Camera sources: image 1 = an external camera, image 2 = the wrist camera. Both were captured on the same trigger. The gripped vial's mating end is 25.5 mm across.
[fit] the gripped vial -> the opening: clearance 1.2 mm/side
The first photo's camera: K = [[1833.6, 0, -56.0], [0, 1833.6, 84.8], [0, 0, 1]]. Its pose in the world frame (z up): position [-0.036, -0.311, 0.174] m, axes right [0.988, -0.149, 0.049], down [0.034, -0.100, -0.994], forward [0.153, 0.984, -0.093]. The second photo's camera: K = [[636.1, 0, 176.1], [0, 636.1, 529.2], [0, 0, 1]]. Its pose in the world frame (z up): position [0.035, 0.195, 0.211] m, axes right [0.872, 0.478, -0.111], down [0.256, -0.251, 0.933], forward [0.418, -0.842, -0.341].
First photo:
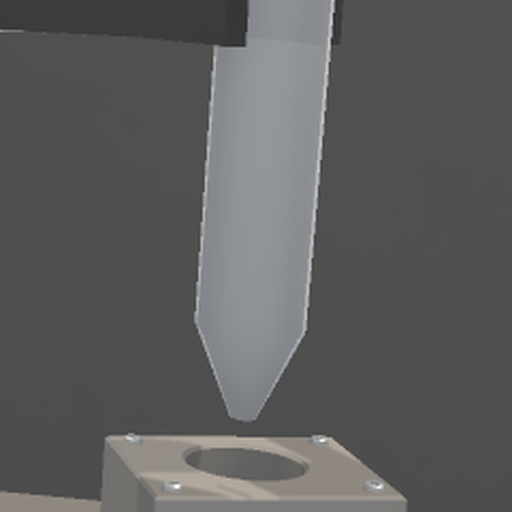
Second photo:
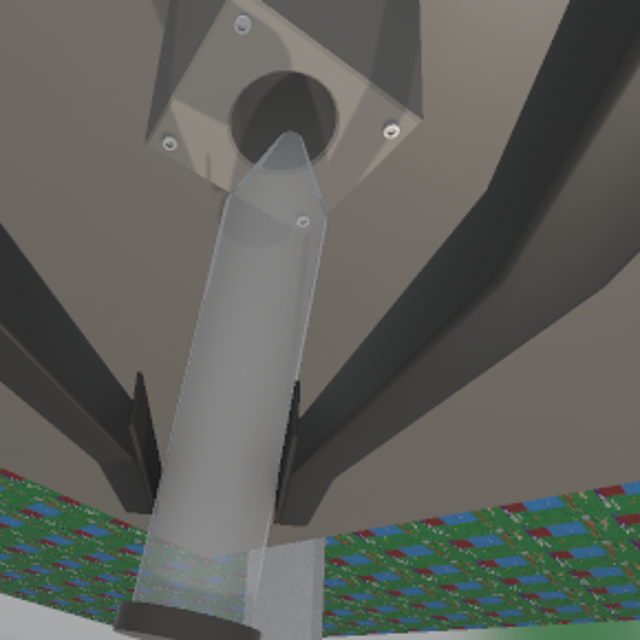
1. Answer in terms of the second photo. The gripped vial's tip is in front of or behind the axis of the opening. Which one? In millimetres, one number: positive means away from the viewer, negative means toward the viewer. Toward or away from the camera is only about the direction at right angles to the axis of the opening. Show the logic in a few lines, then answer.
The second photo: tip at (290, 142), opening at (282, 127)
The first photo: tip at (242, 415), opening at (245, 461)
Let g be the gap along the axis, d the offset away from the second photo's camera, and s the offset to the right in the second photo
s ≈ 2.4 mm
In the second photo it looks 3.3 mm out along the axis: 0.61 g + 0.8 d - 0.01 s = 3.3
In the first photo it looks 10.6 mm out along the axis: 0.96 g - 0.17 d + 0.22 s = 10.6
Solving: g = 9.9 mm, d = -3.4 mm
=> -3.4

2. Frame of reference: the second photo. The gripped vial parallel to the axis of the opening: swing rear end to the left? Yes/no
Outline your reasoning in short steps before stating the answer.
Tip at (290, 142)
50 mm back along its center line: (254, 312)
If it were straight, that would be at (279, 300)
The difference has a component of 24.5 px to the left
At about 4.32 px/mm, that's 24.5 / 4.32 = 5.7 mm
Its rear end leans asin(5.7 / 50) = 7° that way, so its tip points to the right
=> No

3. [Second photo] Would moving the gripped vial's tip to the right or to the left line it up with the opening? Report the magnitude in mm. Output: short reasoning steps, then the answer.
Tip at (290, 142), opening at (282, 127)
Gap along the axis ≈ 9.9 mm
Pushed straight in, it lands at (292, 114)
Its miss has a component of 9.3 px to the right
Scale that way ≈ 3.84 px/mm
Offset = 9.3 / 3.84 = 2.4 mm
=> Left, 2.4 mm

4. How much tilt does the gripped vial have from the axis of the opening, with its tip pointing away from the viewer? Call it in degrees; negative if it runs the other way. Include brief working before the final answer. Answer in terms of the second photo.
If it were straight, the gripped vial would be seen about 38° from end-on
It's seen about 44° from end-on
Its rear end leans 44 - 38 = 6° away from the viewer, so its tip points toward the viewer
=> -6
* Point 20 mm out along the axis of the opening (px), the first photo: (250, 377)
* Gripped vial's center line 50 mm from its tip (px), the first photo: (258, 213)
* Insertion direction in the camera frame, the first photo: [-0.05, 0.99, 0.09]
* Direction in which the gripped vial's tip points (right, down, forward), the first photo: [-0.03, 0.97, 0.24]
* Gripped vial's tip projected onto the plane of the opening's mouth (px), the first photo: (240, 456)
